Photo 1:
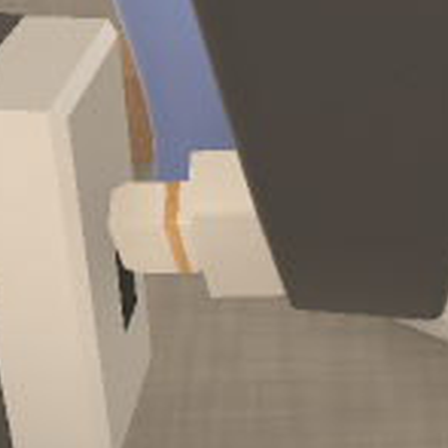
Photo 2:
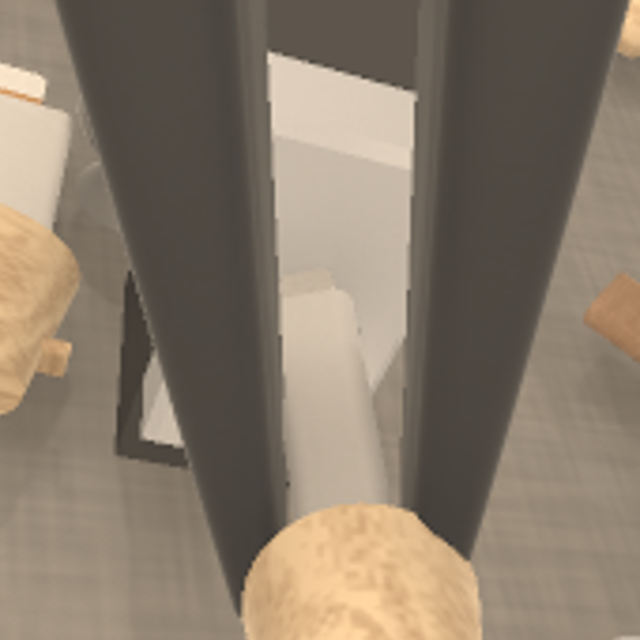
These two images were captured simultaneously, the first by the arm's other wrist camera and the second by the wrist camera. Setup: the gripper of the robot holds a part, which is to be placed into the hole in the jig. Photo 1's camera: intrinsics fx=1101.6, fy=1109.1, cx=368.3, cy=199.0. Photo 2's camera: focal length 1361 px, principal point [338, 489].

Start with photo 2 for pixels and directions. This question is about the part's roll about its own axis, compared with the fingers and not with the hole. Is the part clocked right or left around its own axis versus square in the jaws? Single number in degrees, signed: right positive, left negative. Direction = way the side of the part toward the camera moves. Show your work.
Across its leading end, its midline runs from [290, 309] to [332, 301]
Square in the fingers, that would run from [290, 307] to [333, 303]
So it's rolled about 7° left
So: -7
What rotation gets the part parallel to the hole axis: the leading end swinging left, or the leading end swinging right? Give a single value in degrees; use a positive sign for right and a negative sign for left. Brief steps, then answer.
Leading end at [311, 305]
30 mm back along its center line: [349, 538]
If it were straight, that would be at [326, 542]
The difference has a component of 23.7 px right
At about 11.34 px/mm, that's 23.7 / 11.34 = 2.1 mm
Its tail end leans asin(2.1 / 30) = 4° that way, so its leading end points left
So: +4
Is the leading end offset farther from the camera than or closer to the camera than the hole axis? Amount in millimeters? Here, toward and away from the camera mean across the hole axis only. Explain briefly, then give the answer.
Photo 2: leading end at [311, 305], hole at [314, 361]
Photo 1: leading end at [118, 230], hole at [126, 275]
Let g be the gap along the axis, d the offset away from photo 2's camera, and s the offset to the right in photo 2
s ≈ 0.1 mm
In photo 2 it looks -5.7 mm out along the axis: 0.72 g + 0.69 d = -5.7
In photo 1 it looks -1.1 mm out along the axis: 0.97 g + 0.2 d + 0.13 s = -1.1
Solving: g = 0.7 mm, d = -9.0 mm
So: closer, 9.0 mm
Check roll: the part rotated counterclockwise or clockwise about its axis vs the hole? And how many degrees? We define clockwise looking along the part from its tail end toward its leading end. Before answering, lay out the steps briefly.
Across its leading end, its midline runs from [290, 309] to [332, 301]
Matched to the hole, that would run from [291, 301] to [331, 309]
So it's rolled about 27° counterclockwise
So: counterclockwise, 27°
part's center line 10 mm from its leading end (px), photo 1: [209, 227]
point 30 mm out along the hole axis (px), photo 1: [384, 285]
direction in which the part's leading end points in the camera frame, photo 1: [-1.00, 0.03, -0.01]
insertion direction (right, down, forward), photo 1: [-1.00, -0.04, 0.02]
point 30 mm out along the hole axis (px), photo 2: [328, 593]
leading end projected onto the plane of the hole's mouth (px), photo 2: [311, 301]
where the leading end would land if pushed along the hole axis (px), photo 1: [112, 229]
